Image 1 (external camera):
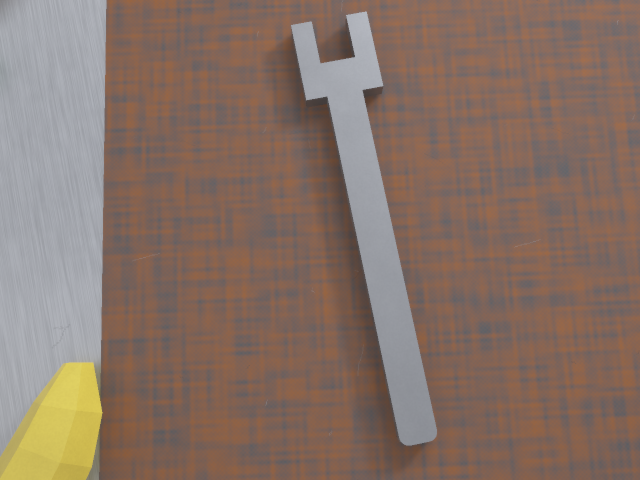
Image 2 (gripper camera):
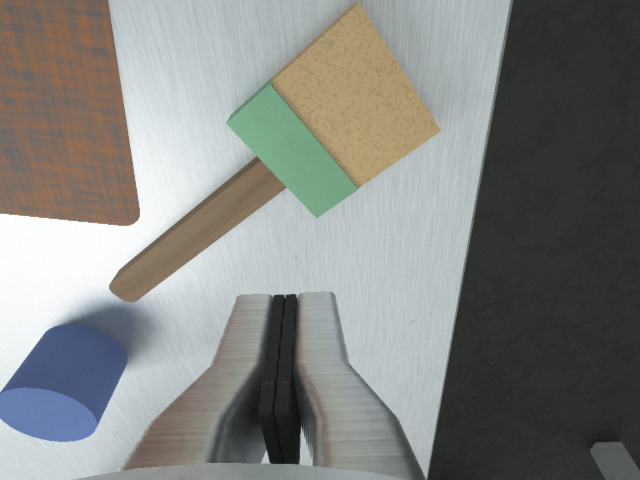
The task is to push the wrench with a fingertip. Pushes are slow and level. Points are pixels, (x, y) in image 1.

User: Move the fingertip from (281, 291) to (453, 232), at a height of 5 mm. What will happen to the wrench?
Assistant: It slides, and turns counterclockwise by about 35° (seen from above).
